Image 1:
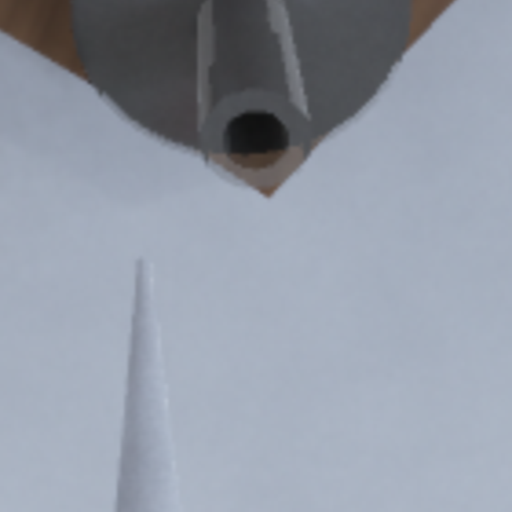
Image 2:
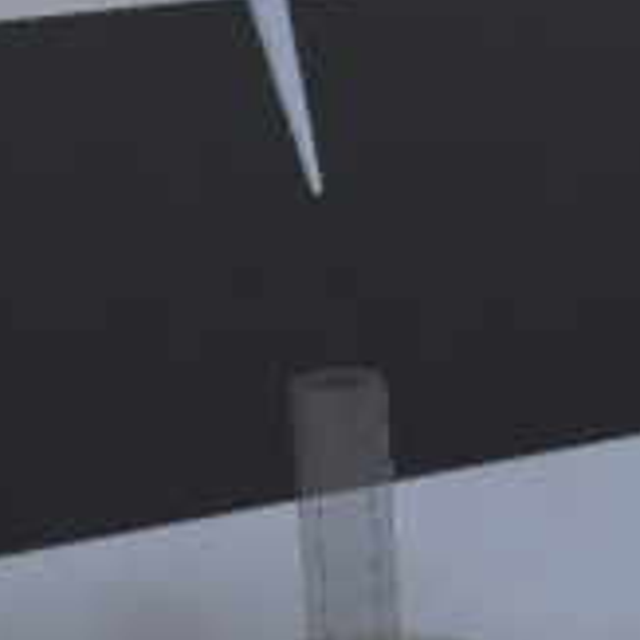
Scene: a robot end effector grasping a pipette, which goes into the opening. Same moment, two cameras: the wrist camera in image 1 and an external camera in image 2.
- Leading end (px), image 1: (144,262)
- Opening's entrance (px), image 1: (255,140)
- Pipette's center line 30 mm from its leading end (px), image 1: (147,486)
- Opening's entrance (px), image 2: (337,381)
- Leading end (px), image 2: (317,192)
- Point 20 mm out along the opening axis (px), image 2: (329,245)
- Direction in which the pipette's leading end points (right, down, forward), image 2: [0.19, 0.93, 0.32]
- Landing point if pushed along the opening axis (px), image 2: (328,359)
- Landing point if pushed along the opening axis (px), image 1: (150,159)

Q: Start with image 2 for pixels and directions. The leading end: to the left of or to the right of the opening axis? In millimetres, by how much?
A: Left, 1.1 mm

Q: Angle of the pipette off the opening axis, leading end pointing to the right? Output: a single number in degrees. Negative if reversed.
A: +11

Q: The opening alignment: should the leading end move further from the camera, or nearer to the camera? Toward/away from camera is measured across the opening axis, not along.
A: Nearer

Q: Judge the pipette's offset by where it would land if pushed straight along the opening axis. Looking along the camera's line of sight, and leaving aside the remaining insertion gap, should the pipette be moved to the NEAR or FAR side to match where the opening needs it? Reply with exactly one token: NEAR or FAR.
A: NEAR

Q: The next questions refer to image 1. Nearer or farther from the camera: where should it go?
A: nearer

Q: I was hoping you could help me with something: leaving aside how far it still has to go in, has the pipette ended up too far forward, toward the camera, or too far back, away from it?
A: back
